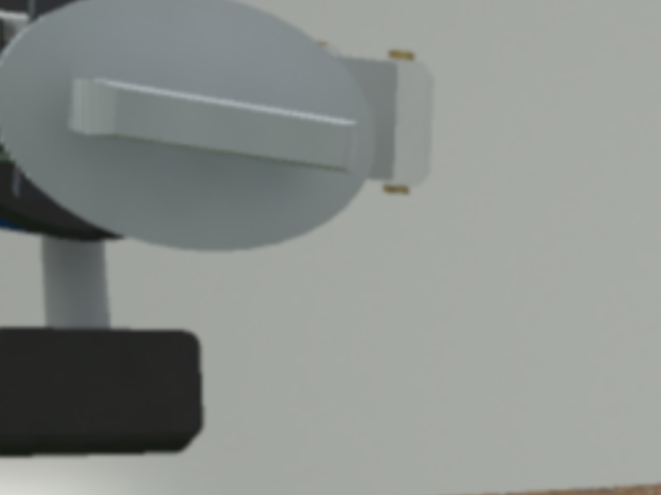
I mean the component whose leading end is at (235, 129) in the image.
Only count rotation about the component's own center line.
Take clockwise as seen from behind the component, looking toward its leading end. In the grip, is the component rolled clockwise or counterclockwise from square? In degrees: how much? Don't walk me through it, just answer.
counterclockwise, 4°
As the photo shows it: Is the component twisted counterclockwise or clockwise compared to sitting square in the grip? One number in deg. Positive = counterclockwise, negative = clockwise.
-4
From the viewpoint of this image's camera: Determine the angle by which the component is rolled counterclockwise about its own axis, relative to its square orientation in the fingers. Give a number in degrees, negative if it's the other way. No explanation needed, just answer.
-4
